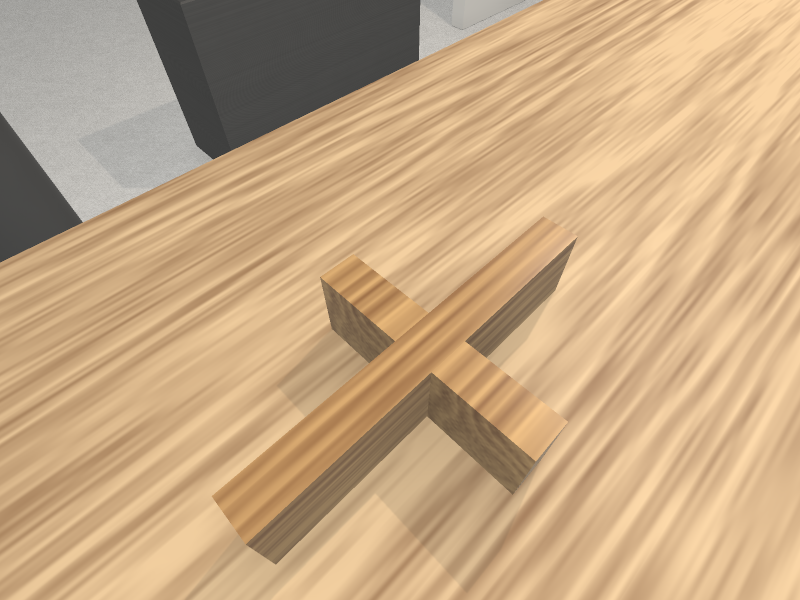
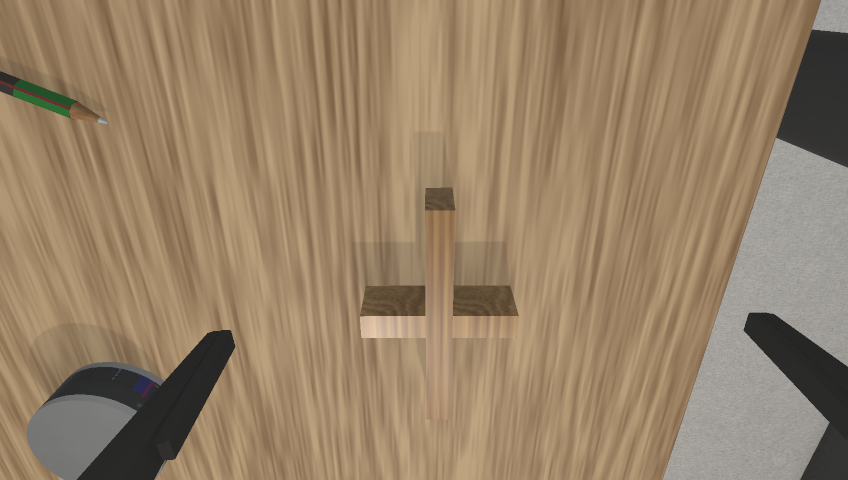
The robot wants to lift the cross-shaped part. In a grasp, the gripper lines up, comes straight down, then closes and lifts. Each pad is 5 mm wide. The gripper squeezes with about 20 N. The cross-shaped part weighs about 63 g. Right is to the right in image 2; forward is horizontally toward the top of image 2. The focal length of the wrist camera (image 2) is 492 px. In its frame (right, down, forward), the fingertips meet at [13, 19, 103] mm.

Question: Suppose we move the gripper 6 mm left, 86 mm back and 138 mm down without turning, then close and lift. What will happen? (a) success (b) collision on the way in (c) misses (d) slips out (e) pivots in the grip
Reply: c
